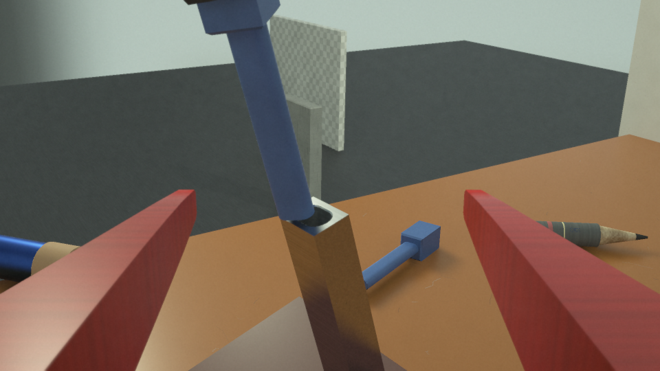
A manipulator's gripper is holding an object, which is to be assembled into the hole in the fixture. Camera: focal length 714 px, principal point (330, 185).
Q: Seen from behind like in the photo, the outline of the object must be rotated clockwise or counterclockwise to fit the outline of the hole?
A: clockwise
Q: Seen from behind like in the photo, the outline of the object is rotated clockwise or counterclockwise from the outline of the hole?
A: counterclockwise
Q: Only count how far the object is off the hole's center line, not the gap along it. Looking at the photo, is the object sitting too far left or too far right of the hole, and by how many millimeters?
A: Too far left, 4.8 mm
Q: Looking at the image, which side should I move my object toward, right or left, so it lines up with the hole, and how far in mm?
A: Right, 4.8 mm
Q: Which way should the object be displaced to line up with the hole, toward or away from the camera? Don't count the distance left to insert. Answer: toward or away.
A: toward
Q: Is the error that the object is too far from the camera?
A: Yes
